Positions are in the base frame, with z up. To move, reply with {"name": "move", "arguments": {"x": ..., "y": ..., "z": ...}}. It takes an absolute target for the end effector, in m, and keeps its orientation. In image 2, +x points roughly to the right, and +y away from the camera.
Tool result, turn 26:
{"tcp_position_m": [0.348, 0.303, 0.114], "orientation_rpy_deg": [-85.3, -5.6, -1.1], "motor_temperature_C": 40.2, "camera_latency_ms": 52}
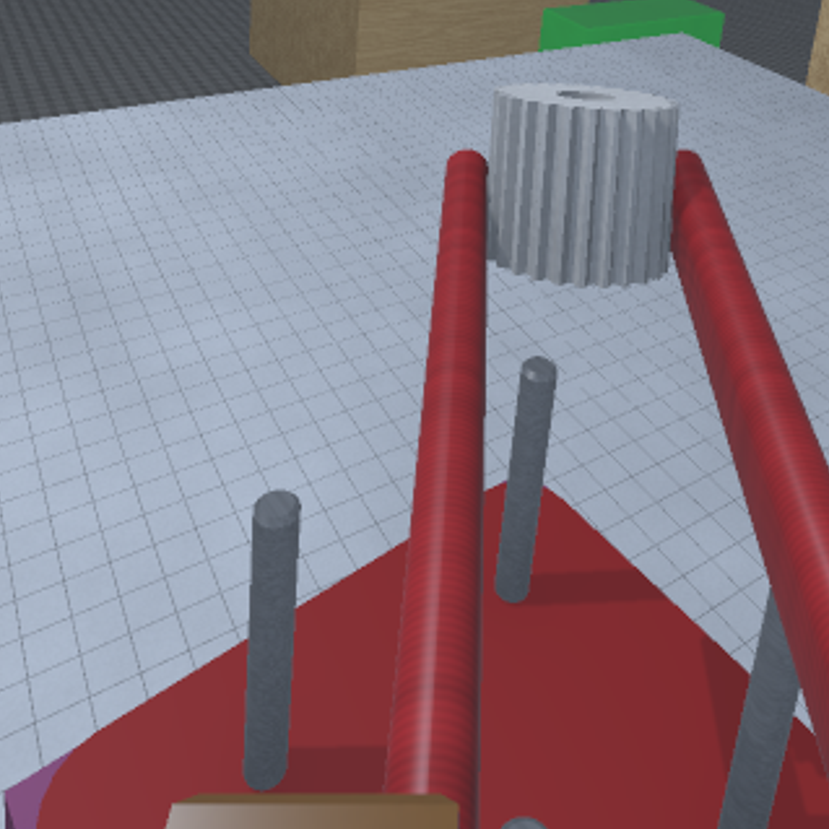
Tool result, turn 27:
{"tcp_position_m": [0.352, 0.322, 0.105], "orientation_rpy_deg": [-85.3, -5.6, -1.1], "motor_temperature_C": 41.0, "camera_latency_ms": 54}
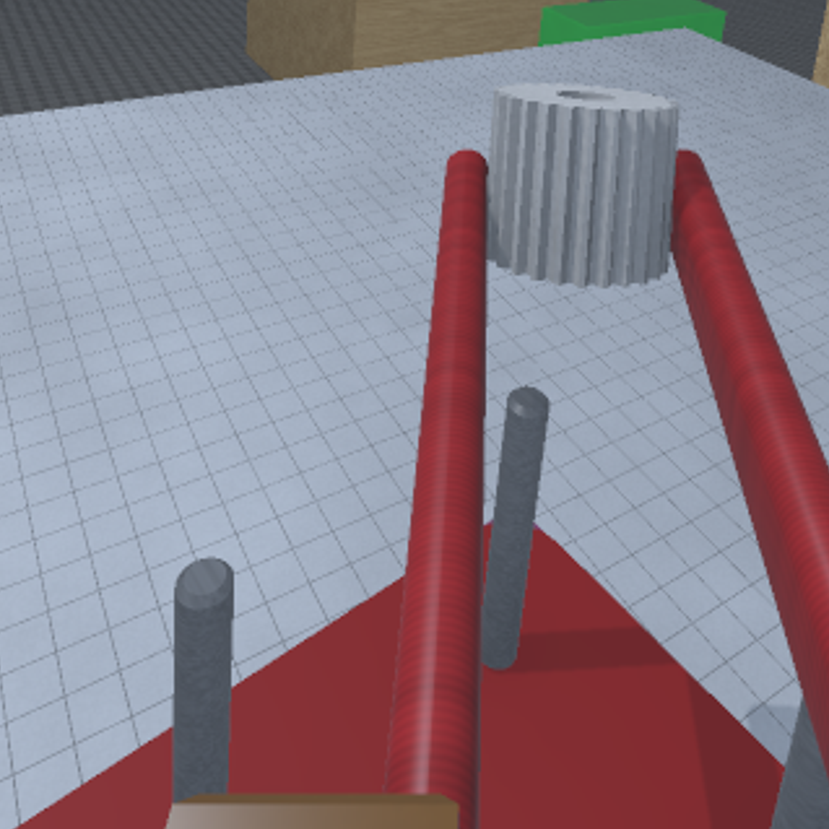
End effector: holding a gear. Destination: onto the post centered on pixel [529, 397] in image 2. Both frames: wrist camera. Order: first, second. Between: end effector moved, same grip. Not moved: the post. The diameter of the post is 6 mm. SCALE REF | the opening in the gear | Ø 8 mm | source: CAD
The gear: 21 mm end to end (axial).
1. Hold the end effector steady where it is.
{"name": "move", "arguments": {"x": 0.352, "y": 0.322, "z": 0.105}}

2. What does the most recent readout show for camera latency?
54 ms

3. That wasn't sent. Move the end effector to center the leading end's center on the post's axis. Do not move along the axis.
{"name": "move", "arguments": {"x": 0.349, "y": 0.323, "z": 0.105}}

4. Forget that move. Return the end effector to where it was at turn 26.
{"name": "move", "arguments": {"x": 0.348, "y": 0.303, "z": 0.114}}
